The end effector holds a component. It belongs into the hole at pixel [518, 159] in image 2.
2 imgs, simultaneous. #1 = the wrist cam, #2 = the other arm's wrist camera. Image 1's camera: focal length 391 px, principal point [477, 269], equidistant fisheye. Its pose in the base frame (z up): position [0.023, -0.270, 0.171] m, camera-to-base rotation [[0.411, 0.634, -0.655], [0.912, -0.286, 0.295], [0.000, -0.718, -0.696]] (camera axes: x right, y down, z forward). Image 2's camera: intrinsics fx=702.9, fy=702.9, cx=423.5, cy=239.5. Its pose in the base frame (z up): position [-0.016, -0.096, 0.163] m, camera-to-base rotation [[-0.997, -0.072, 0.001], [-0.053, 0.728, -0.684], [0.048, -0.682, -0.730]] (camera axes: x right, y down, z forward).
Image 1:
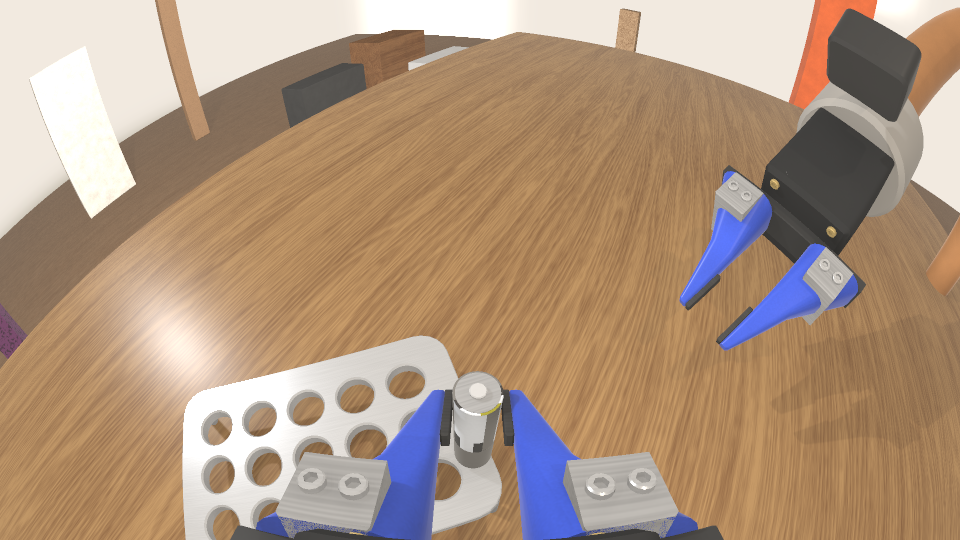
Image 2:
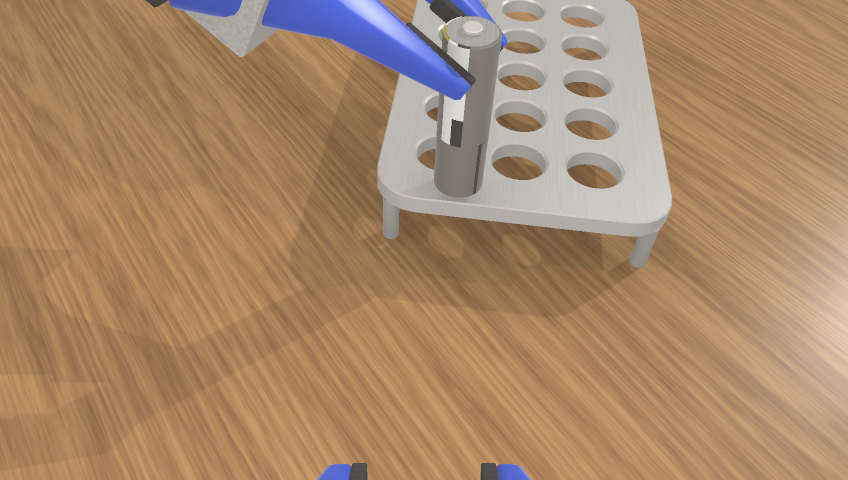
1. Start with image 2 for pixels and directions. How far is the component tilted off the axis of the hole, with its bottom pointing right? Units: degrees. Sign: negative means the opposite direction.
1

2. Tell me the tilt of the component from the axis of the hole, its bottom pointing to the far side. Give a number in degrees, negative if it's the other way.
2

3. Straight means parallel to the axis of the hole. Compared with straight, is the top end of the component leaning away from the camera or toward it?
Toward

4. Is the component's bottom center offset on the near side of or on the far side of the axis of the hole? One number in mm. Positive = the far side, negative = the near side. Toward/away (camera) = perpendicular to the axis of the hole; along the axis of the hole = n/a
-16.8

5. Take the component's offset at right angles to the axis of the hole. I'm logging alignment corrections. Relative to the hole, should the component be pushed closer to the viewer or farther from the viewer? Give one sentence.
It should be pushed farther from the viewer.
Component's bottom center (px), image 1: [472, 451]
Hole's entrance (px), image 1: [420, 427]
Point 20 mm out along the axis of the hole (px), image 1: [414, 406]
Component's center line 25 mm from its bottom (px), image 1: [475, 427]
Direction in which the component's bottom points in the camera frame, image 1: [-0.04, 0.72, 0.69]
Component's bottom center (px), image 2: [458, 181]
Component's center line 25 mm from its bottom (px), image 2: [464, 113]
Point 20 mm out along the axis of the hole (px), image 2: [529, 107]
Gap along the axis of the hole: 2.6 mm
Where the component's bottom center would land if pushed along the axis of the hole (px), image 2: [457, 187]
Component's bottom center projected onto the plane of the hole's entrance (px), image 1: [472, 453]

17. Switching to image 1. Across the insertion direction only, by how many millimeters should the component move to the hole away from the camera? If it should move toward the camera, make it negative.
+15.3 mm

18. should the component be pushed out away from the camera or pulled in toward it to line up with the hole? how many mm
pushed out away from the camera, 15.3 mm

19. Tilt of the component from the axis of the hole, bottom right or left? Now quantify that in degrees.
2° left
